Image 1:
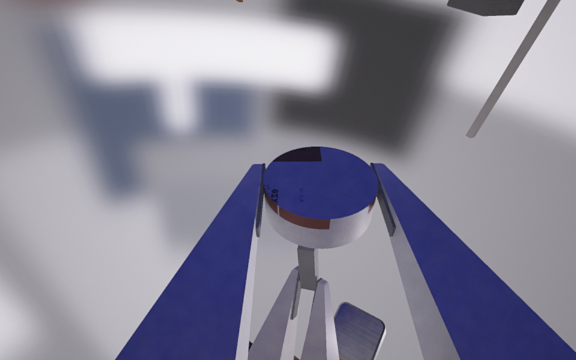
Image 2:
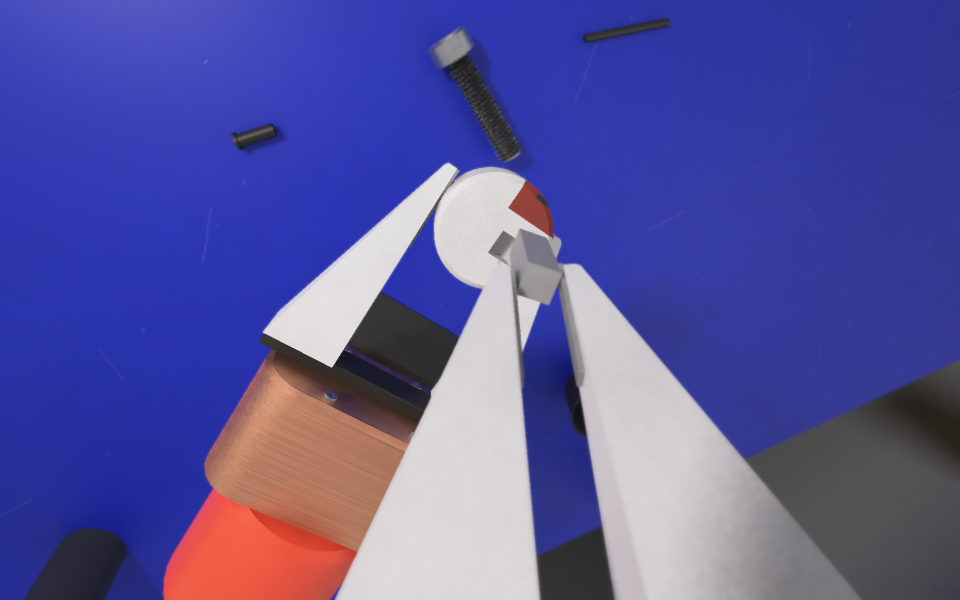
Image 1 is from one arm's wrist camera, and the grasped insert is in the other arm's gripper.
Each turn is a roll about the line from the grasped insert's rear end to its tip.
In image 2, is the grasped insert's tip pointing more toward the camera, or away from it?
away
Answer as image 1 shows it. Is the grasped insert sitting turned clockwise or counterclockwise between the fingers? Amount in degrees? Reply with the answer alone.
counterclockwise, 21°
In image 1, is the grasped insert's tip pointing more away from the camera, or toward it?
toward
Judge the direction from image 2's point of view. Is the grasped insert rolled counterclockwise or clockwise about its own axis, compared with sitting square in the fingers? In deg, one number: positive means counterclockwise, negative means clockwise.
-21
